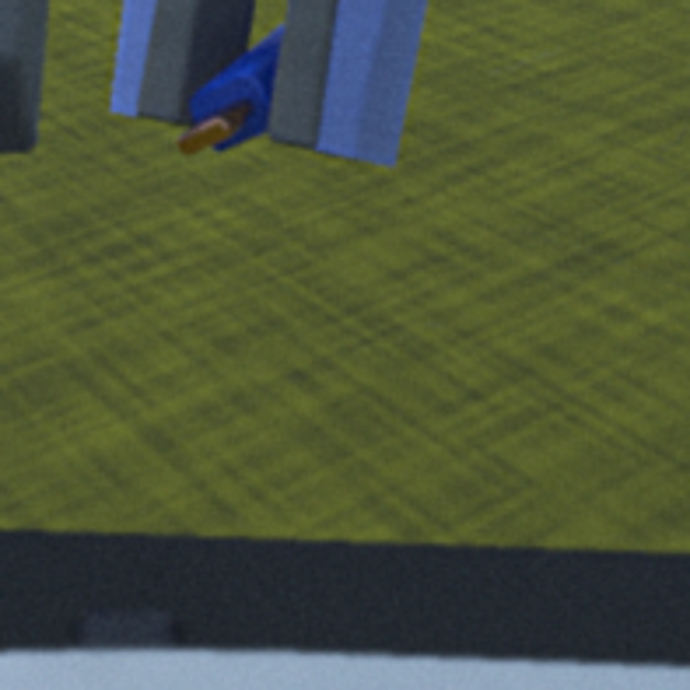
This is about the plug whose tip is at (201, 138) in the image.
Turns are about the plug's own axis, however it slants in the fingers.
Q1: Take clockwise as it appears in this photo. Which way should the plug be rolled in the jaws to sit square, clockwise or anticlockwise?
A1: Clockwise
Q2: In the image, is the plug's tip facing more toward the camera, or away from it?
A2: Toward
